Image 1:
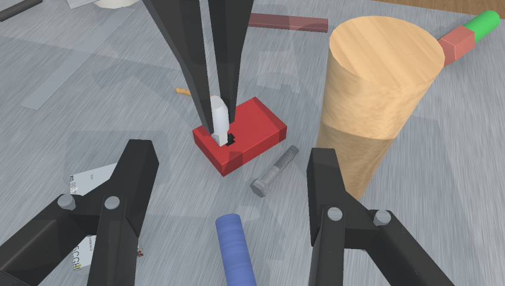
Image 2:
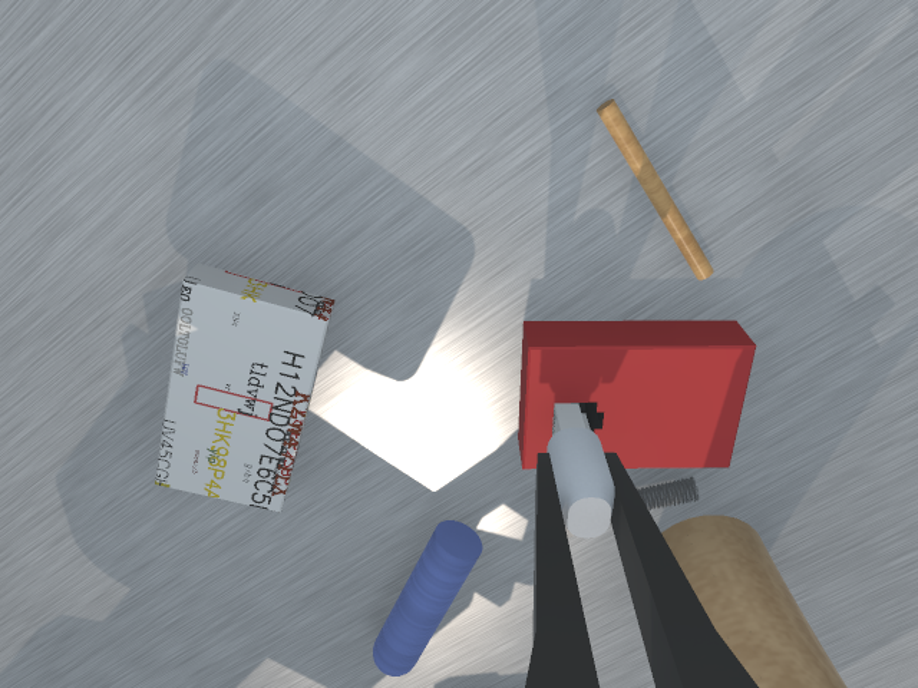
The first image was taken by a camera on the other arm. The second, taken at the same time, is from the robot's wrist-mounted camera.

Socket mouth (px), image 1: x=226, y=139
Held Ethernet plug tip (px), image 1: x=219, y=139
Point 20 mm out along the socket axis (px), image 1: x=225, y=121
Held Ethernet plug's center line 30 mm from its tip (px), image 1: x=216, y=112
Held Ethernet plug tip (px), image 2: x=564, y=420
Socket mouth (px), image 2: x=582, y=421
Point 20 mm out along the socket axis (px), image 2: x=595, y=465
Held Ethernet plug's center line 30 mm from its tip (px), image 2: x=582, y=490
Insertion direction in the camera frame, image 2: [-0.01, -0.47, 0.88]
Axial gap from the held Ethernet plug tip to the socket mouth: 1.6 mm
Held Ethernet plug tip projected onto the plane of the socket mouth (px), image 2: x=563, y=417
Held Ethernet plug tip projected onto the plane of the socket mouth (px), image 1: x=219, y=141
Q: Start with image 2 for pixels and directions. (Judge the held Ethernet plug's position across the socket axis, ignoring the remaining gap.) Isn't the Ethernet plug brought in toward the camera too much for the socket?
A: Yes
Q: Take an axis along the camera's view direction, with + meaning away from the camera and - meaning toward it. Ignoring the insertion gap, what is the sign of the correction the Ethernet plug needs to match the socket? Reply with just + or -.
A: +
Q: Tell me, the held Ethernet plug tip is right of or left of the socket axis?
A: Left
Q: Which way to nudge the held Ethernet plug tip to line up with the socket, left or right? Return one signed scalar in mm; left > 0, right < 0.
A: -4.7
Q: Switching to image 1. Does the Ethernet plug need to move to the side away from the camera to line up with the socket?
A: Yes
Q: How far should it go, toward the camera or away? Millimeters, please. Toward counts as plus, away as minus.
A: -1.4 mm
